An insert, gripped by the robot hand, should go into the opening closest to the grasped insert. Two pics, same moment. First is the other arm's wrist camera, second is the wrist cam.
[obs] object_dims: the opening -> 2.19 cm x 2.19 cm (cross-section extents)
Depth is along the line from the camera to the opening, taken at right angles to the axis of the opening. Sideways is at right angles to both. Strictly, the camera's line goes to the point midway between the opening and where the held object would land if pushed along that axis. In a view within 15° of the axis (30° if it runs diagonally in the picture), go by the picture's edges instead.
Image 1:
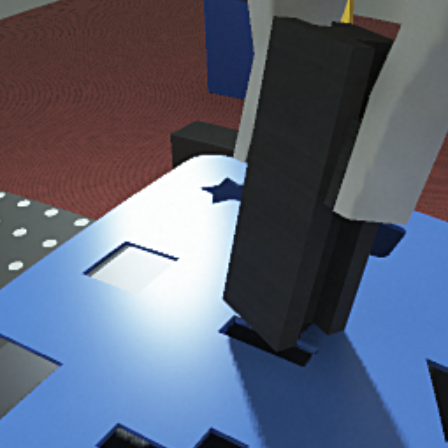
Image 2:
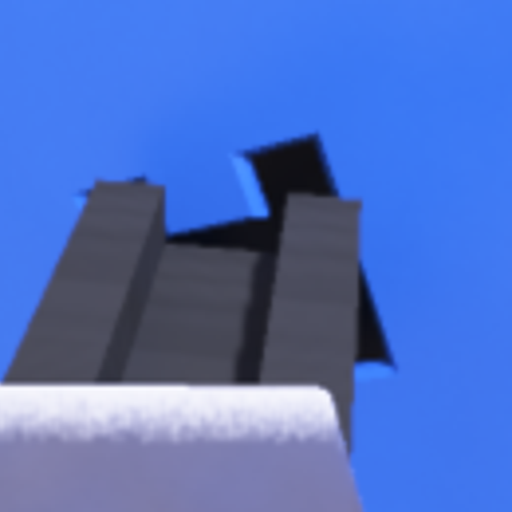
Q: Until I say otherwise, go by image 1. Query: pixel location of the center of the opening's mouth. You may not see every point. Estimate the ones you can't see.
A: (283, 322)
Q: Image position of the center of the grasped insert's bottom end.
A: (283, 314)
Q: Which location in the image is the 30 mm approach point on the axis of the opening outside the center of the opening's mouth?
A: (290, 213)
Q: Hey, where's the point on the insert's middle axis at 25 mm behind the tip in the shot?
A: (307, 222)
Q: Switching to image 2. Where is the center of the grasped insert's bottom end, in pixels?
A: (223, 297)
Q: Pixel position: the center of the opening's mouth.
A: (233, 283)
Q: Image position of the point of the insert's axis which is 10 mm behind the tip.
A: (206, 371)
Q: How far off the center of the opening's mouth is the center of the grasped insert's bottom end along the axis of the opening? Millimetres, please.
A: 3 mm
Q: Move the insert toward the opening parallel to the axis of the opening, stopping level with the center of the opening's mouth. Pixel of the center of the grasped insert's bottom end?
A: (231, 283)
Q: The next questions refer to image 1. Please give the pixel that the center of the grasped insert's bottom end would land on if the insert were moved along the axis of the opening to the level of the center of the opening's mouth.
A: (283, 322)
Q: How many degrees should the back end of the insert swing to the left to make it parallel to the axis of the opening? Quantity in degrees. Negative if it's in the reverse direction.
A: +9
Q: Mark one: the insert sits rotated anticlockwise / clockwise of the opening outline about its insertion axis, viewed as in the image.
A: clockwise
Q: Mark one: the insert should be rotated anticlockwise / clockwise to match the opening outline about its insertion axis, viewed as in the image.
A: anticlockwise
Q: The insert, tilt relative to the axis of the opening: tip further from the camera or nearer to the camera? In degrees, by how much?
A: 4° nearer
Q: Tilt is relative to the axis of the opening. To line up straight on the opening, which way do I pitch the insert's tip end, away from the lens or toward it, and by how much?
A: Away from the lens, 4°
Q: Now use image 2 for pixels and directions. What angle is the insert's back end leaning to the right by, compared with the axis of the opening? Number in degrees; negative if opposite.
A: +10
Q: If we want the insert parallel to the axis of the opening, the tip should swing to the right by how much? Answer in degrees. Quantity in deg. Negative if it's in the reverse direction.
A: +10
